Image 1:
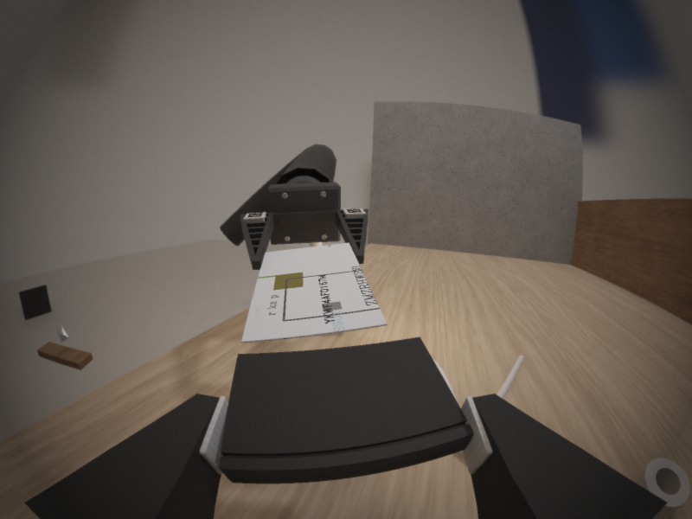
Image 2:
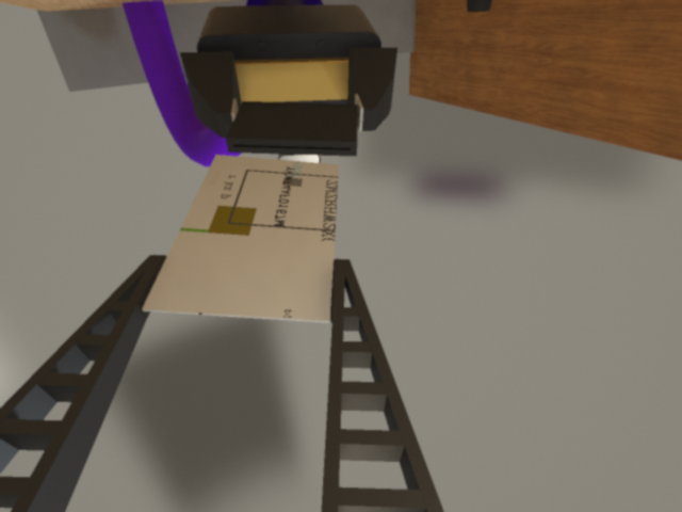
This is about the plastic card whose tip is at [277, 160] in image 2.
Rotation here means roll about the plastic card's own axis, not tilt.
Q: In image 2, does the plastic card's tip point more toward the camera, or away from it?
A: away
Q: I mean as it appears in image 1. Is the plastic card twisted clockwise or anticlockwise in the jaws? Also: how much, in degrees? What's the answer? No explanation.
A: 4° anticlockwise
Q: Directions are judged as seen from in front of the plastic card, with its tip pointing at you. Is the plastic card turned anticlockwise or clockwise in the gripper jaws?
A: anticlockwise
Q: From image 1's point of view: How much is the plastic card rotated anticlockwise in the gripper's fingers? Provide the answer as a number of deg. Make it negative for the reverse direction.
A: +4
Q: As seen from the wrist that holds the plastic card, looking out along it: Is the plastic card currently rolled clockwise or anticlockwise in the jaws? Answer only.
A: clockwise
